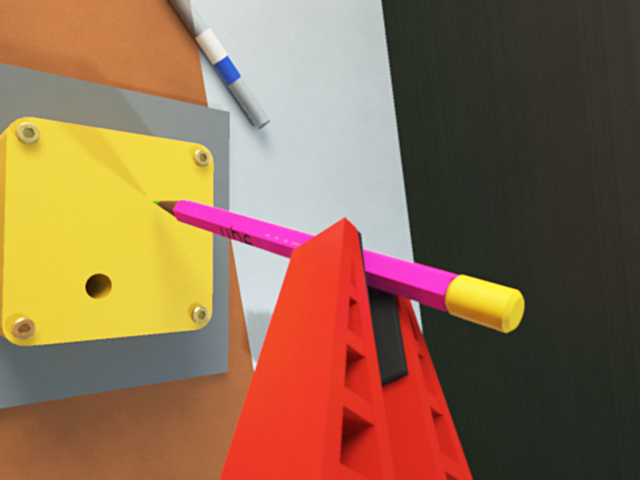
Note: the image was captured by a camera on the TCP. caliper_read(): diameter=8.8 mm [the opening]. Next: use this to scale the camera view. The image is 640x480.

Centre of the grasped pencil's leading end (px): [154, 201]
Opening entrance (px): [98, 286]
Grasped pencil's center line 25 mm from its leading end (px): [193, 213]
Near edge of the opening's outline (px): [85, 287]
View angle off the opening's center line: 17 deg
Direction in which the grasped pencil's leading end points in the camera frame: [-0.72, -0.21, 0.66]
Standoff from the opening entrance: 2.4 mm
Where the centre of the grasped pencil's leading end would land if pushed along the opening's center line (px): [151, 202]
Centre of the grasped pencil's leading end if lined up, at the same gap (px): [101, 286]
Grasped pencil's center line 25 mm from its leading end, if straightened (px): [185, 194]
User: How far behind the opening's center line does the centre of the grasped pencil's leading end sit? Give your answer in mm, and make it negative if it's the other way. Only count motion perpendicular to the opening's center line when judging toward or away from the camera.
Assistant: 20.5
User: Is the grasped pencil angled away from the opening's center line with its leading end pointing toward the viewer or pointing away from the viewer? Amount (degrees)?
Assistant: 6 deg toward
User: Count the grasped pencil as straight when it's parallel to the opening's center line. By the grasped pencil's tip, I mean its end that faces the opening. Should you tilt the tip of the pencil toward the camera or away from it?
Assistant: away
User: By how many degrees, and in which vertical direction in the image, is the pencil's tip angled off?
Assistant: 14° up
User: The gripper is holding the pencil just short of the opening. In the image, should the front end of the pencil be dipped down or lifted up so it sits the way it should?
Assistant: down
